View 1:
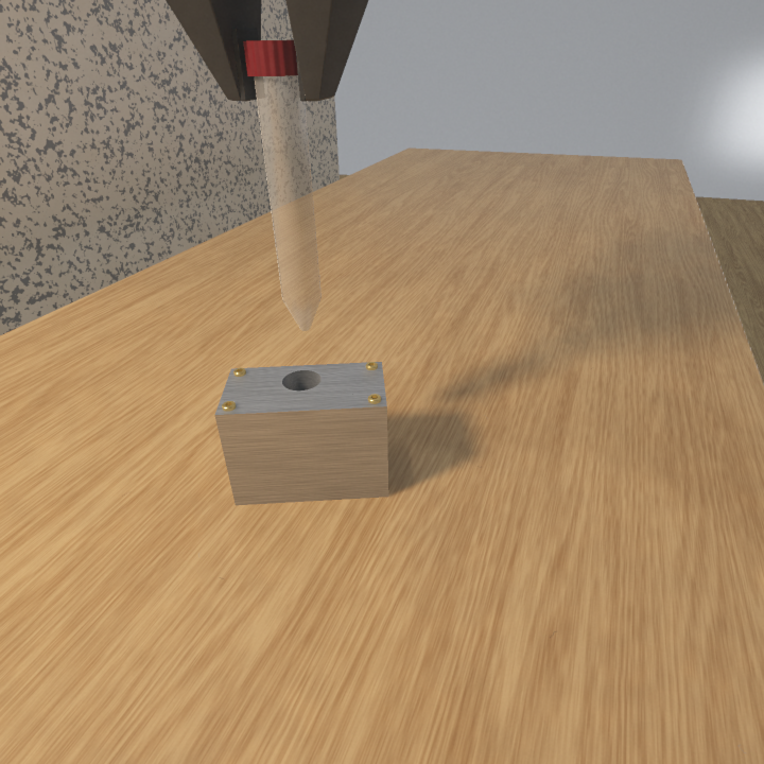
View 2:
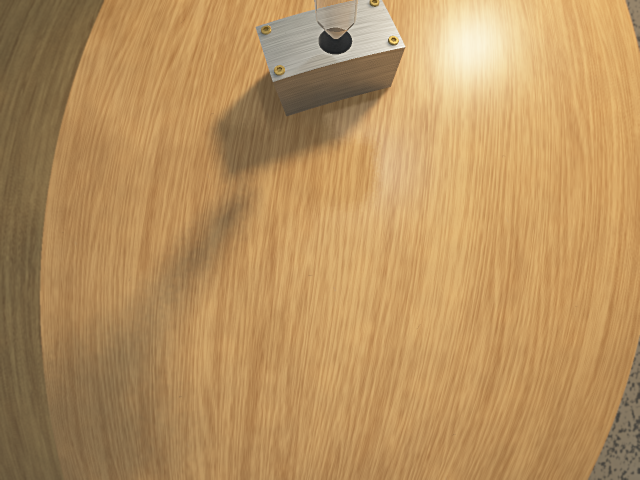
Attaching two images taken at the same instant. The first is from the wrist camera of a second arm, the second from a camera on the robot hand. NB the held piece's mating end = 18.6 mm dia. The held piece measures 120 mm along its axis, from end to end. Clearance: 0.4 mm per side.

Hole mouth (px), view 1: [301, 380]
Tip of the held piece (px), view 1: [305, 329]
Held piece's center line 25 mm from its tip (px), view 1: [300, 281]
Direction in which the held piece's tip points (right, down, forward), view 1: [0.02, 0.85, 0.53]
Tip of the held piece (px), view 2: [336, 35]
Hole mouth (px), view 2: [335, 40]
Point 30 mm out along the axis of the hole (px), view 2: [335, 9]
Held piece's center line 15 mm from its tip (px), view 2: [336, 18]
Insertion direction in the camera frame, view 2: [0.04, 0.00, 1.00]
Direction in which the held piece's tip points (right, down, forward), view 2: [0.04, 0.00, 1.00]
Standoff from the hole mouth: 22.7 mm
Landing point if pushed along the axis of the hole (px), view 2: [335, 57]
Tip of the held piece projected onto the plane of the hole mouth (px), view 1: [309, 368]
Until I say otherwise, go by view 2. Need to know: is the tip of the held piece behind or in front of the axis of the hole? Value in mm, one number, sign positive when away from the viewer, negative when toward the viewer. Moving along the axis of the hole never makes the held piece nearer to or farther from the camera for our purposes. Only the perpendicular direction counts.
-11.5
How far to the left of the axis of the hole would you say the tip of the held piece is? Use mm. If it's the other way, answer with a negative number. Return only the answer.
-0.4
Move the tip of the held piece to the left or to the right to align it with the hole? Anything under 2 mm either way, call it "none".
none
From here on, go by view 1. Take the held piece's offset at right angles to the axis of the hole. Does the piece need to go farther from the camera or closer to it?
Closer to the camera, by 10.6 mm.
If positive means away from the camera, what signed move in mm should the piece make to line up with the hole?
-10.6 mm
